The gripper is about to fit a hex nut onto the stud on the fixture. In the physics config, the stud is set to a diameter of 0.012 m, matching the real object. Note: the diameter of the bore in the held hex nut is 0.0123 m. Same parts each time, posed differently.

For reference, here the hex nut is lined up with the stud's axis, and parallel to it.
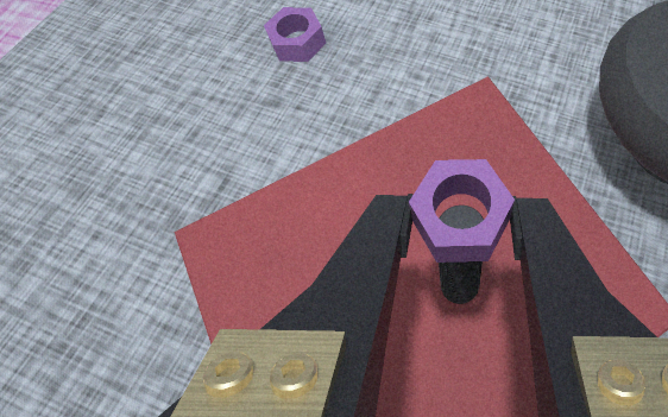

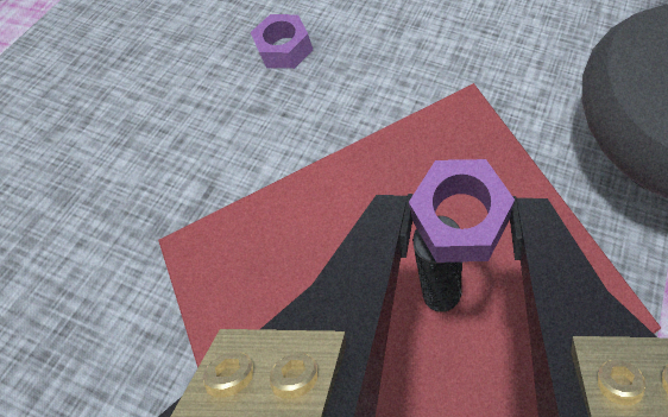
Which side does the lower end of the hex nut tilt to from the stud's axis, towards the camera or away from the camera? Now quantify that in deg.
0.0 degrees

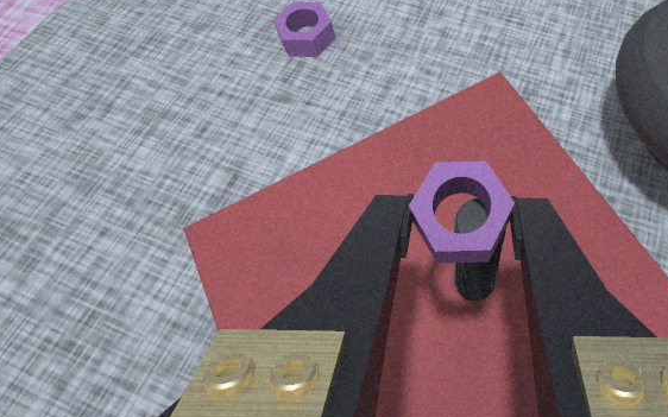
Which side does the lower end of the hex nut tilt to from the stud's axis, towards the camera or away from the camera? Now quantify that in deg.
away, 4.9 degrees

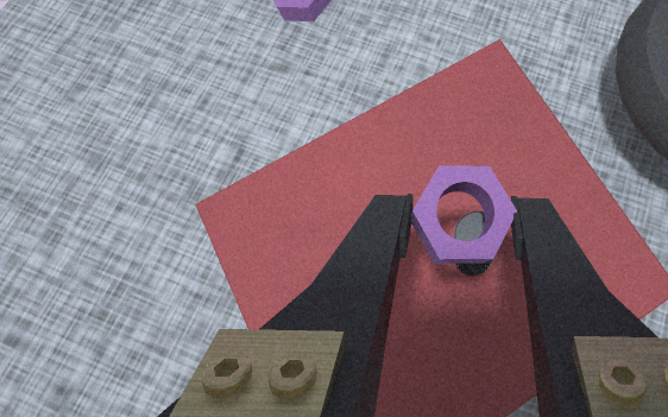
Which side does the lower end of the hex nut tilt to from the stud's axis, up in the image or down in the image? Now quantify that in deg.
up, 0.7 degrees

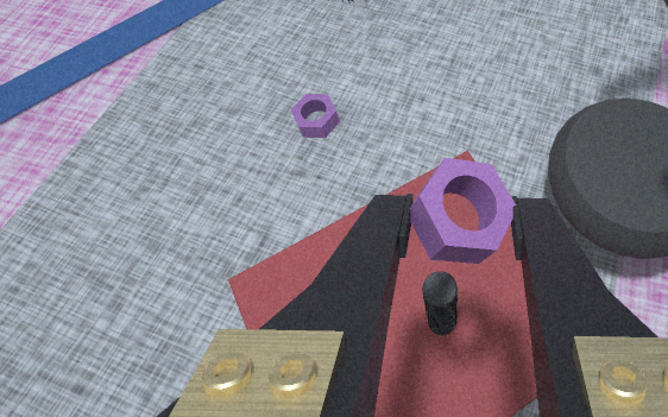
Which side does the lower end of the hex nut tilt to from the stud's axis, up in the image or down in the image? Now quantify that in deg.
up, 0.9 degrees

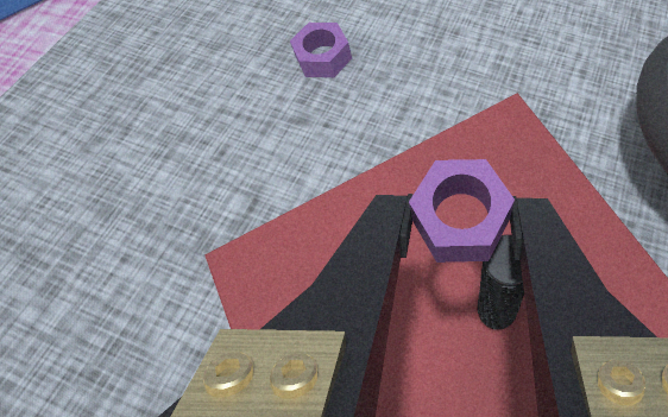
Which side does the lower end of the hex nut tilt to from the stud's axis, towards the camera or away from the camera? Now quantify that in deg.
0.0 degrees

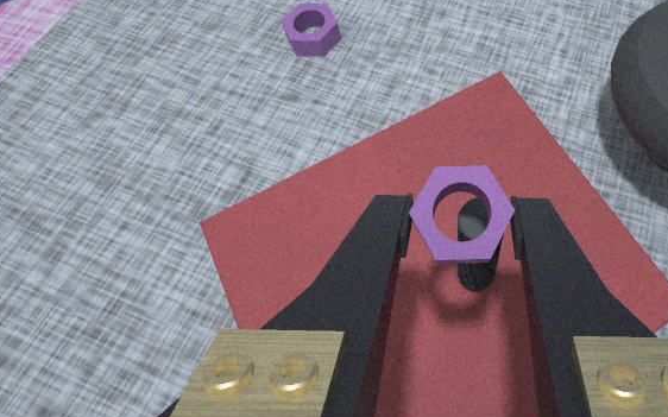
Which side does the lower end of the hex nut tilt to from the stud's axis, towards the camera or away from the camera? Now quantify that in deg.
away, 12.3 degrees

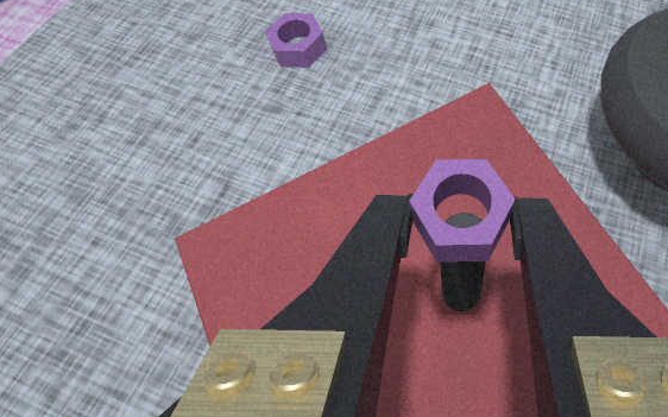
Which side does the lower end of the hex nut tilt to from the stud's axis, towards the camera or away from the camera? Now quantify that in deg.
towards, 0.6 degrees
